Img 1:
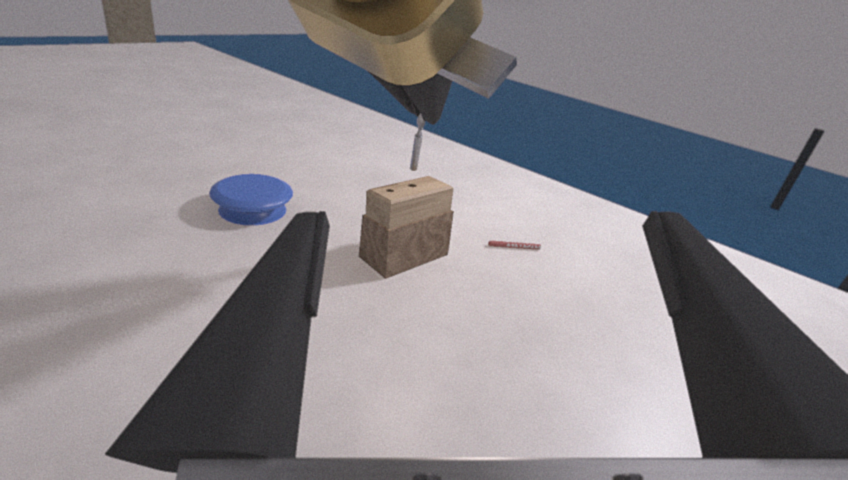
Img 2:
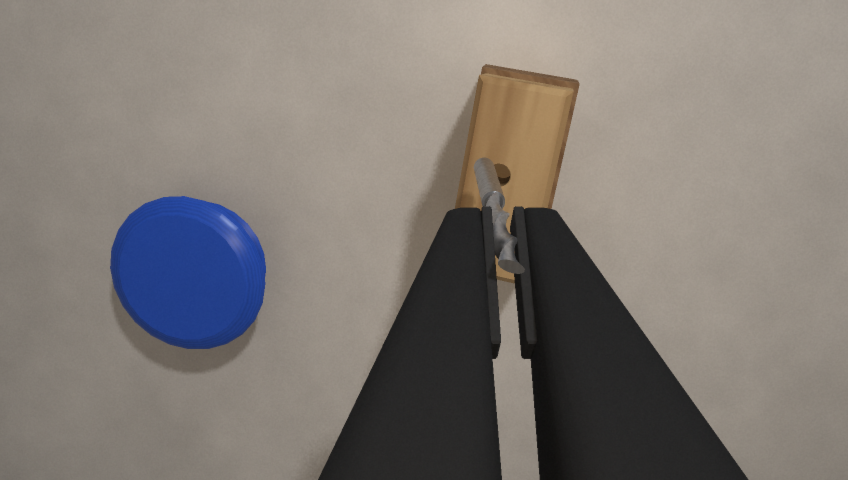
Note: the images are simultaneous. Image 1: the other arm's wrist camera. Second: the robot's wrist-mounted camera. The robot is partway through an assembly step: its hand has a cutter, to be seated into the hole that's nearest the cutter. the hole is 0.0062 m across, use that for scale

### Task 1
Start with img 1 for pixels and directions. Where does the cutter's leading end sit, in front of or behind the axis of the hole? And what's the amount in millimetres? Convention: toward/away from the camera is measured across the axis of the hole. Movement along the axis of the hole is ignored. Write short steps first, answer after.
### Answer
Leading end at (413, 169), hole at (412, 185)
Gap along the axis ≈ 9.6 mm
Pushed straight in, it lands at (412, 182)
Its miss has a component of 2.6 px away from the viewer
Scale that way ≈ 0.53 px/mm
Offset = 2.6 / 0.53 = 4.9 mm
Final answer: behind, 4.9 mm
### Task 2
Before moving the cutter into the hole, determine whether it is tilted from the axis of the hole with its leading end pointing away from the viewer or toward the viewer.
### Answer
away
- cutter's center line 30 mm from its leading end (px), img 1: (419, 129)
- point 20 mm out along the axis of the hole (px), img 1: (414, 156)
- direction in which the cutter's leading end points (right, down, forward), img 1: [-0.16, 0.75, 0.65]
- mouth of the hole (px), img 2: (498, 175)
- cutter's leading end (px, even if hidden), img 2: (483, 166)
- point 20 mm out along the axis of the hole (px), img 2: (490, 189)
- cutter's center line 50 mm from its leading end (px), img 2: (506, 247)
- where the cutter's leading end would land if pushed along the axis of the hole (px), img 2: (487, 161)
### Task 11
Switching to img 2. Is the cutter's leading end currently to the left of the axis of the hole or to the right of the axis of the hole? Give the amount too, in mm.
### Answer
left, 3.1 mm
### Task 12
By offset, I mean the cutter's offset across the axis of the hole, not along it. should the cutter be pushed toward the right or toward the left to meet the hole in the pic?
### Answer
toward the right
